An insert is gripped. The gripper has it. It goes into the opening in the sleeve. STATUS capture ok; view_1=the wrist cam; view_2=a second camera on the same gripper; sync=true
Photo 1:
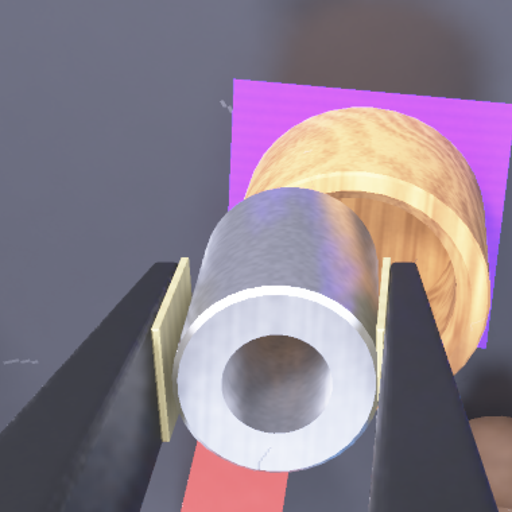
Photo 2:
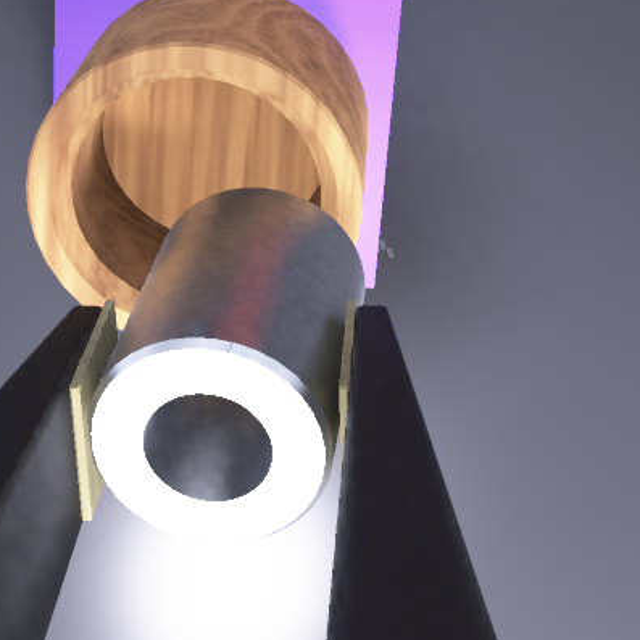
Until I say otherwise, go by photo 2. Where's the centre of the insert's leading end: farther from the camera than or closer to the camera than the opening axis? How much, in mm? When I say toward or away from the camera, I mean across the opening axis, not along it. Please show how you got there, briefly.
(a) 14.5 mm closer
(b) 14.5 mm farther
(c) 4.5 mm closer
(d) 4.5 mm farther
Photo 2: leading end at (261, 279), opening at (193, 202)
Photo 1: leading end at (291, 267), opening at (354, 297)
Let g be the gap along the axis, d the offset away from photo 2's camera, and s the offset to the right in photo 2
s ≈ 9.4 mm
In photo 2 it looks 5.5 mm out along the axis: 0.45 g + 0.89 d - 0.06 s = 5.5
In photo 1 it looks -2.6 mm out along the axis: 0.52 g - 0.85 d - 0.13 s = -2.6
Solving: g = 4.6 mm, d = 4.5 mm
So: d

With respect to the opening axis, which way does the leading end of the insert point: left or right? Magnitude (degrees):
Right, 3°

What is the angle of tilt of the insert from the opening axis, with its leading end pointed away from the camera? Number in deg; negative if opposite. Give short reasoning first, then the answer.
If it were straight, the insert would be seen about 29° from end-on
It's seen about 34° from end-on
Its rear end leans 34 - 29 = 5° farther from the camera, so its leading end points closer to the camera
So: -5
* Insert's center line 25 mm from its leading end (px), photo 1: (278, 369)
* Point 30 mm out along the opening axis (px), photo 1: (335, 439)
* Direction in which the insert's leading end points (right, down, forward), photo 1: [-0.04, -0.25, 0.97]
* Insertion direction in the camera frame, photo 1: [0.02, -0.31, 0.95]
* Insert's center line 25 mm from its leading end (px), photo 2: (214, 426)
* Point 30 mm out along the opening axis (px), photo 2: (142, 347)
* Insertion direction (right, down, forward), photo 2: [0.02, -0.31, 0.95]
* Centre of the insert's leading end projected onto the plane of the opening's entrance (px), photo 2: (265, 260)
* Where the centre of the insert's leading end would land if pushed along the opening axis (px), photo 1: (295, 250)

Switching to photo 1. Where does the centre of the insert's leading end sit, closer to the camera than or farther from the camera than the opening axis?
Closer

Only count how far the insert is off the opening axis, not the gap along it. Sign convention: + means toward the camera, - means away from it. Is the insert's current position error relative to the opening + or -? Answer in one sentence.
The error is +.

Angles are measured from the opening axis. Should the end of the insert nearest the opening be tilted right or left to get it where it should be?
right

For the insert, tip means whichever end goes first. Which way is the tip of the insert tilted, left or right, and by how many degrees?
Left, 3 degrees
